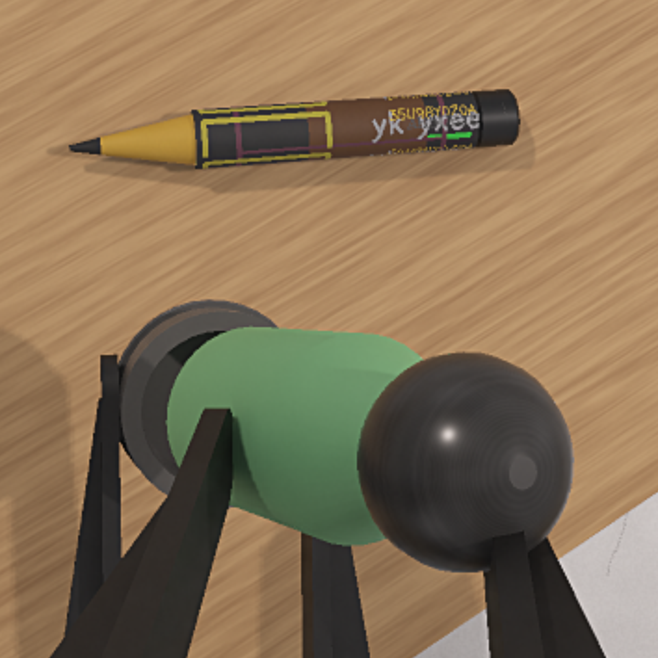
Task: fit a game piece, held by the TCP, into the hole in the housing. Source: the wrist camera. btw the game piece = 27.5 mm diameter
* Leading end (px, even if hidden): (250, 415)
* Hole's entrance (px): (221, 409)
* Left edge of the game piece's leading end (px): (169, 419)
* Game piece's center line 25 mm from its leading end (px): (317, 429)
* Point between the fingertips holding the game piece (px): (356, 440)
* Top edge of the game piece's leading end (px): (251, 329)
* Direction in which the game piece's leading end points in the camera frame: [-0.48, 0.08, 0.88]
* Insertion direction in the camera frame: [-0.23, 0.07, 0.97]
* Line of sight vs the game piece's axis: 22 degrees

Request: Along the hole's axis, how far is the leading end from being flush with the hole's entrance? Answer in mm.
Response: Hard to tell when looking along the axis: probably 26 to 52 mm. A side view would settle it.

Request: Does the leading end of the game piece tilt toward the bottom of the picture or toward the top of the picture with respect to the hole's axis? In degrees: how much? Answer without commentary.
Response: 1 degree down

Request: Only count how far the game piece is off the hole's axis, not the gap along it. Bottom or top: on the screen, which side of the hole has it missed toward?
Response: top
